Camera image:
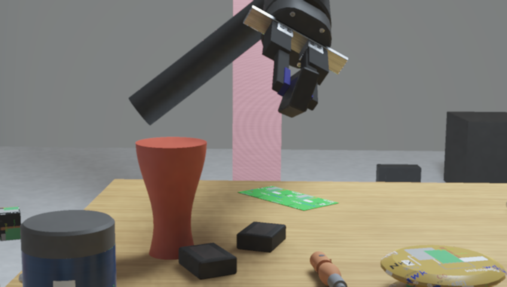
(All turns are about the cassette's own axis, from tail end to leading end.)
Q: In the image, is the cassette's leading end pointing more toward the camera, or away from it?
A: Toward
